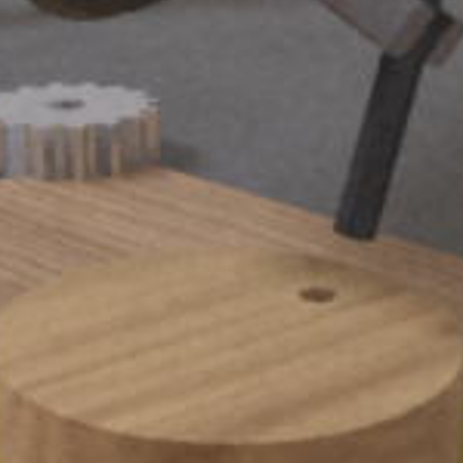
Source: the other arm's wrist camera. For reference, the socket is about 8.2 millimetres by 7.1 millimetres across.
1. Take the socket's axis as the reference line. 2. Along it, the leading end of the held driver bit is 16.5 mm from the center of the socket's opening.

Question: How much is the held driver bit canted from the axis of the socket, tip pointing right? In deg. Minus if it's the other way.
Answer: -13
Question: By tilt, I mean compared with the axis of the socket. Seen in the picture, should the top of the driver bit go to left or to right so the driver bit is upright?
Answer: left
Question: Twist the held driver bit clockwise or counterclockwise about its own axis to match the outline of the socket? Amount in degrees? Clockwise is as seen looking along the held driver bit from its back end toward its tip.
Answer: Hard to tell from this view: probably between 28° clockwise and 5° counterclockwise. I'd look again from closer, or from another side.
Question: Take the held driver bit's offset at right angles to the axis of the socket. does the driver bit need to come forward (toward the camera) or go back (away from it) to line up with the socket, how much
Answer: back, 14 mm
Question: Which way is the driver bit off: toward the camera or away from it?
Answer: Toward the camera, 14 mm.
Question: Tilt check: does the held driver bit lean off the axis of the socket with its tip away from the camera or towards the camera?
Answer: Towards
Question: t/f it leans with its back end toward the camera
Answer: false
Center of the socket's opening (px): [318, 295]
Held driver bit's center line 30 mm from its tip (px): [399, 68]
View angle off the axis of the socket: 68°
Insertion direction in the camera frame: [0.01, 0.94, 0.33]
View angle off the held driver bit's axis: 83°
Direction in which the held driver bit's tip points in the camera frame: [-0.24, 0.96, 0.16]
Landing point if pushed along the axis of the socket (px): [349, 325]
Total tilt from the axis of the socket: 18°
